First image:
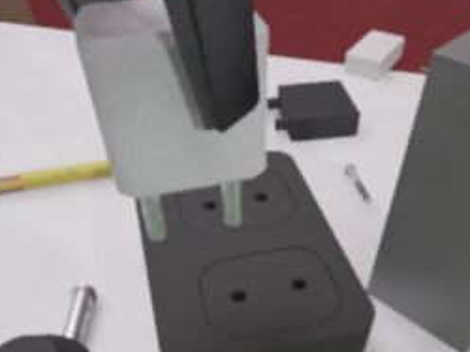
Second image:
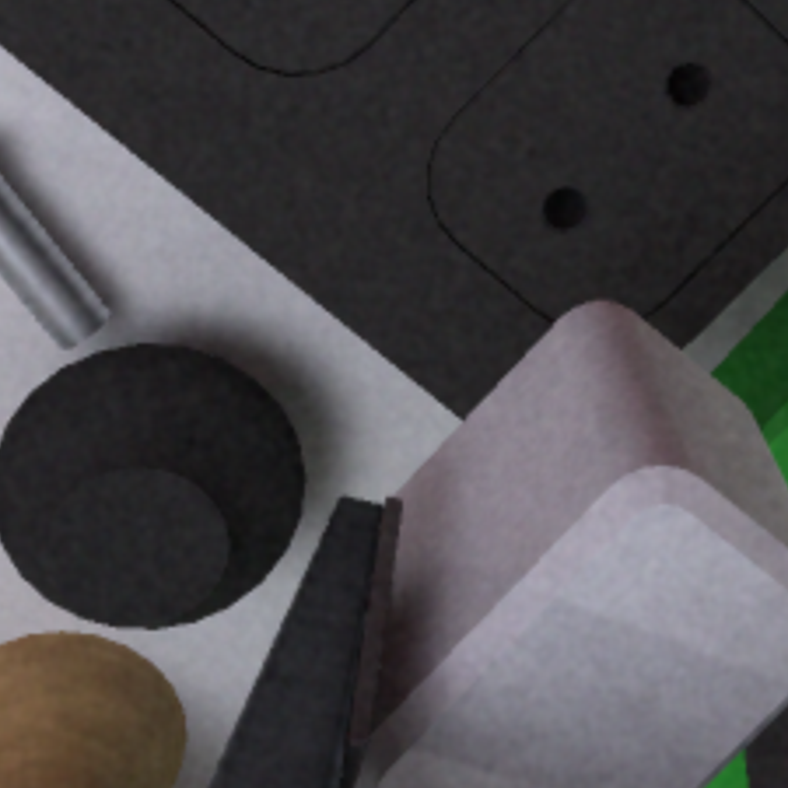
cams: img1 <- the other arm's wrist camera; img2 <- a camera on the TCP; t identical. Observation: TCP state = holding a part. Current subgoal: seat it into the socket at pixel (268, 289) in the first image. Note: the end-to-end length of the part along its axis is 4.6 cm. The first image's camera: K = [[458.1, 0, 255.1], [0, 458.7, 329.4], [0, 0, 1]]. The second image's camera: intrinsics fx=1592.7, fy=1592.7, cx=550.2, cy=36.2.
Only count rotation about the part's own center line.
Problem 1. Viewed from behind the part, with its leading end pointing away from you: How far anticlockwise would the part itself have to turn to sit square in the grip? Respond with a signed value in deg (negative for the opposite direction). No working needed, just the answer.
27.7
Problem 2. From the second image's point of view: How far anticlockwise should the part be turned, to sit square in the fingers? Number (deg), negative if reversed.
27.7
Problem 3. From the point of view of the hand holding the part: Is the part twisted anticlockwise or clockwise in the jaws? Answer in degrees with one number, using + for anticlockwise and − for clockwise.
-27.7
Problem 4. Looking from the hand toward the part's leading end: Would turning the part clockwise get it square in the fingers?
No
